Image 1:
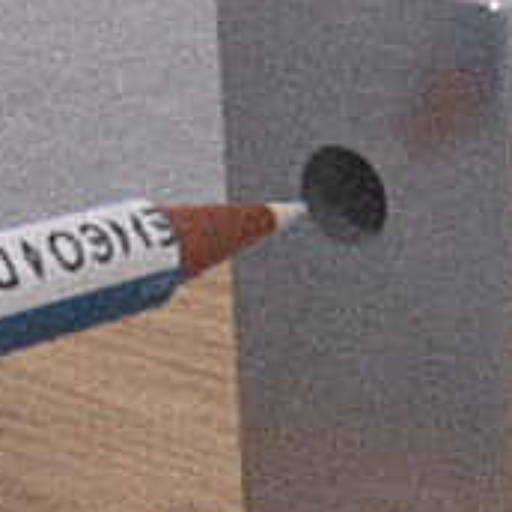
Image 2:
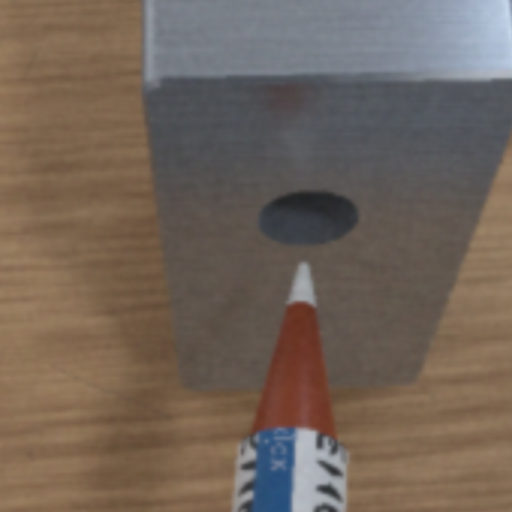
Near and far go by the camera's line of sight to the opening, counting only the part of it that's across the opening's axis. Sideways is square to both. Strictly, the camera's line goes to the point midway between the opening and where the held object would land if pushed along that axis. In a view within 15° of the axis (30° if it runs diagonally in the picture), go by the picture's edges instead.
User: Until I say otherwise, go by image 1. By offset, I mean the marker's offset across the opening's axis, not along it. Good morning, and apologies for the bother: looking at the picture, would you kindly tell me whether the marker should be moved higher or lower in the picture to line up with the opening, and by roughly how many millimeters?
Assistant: Lower, by 1.0 mm

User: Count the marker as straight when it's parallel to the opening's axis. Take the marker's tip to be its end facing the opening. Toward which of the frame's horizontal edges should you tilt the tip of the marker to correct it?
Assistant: Toward the top edge

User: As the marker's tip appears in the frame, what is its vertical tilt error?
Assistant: Tip tilted down

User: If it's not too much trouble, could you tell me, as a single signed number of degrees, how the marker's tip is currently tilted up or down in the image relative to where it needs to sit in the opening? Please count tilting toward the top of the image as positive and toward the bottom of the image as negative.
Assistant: -9°
